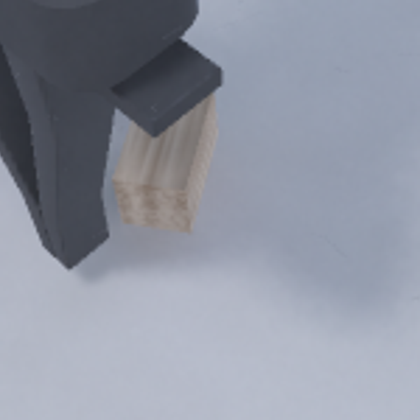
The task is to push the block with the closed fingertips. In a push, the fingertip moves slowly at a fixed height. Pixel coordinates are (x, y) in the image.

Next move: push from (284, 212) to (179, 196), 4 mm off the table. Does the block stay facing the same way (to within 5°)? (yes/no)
no
